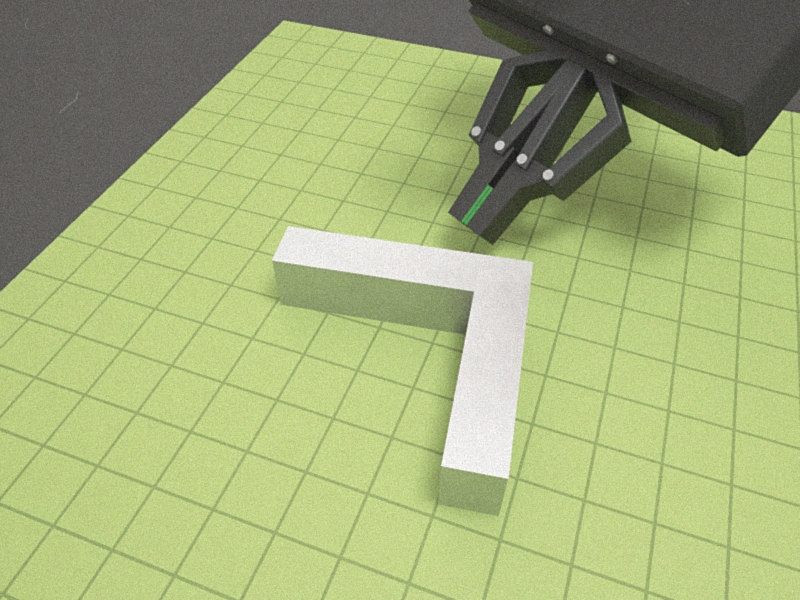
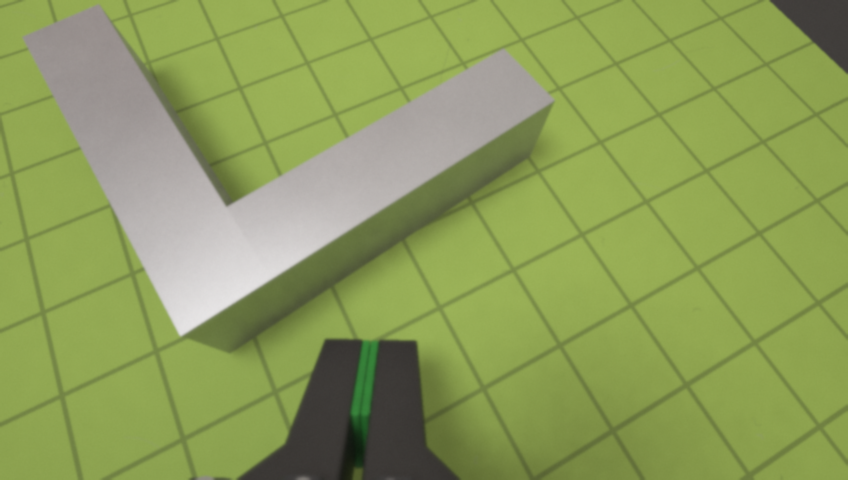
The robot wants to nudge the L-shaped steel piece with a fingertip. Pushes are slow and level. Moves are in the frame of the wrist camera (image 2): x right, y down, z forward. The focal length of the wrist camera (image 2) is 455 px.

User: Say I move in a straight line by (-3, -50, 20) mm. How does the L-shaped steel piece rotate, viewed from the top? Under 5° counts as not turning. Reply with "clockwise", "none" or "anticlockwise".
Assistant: anticlockwise

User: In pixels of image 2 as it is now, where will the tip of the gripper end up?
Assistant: (368, 168)

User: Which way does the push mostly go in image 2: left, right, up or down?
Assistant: up

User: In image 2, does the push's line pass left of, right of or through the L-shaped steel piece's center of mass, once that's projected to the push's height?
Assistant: Right of it
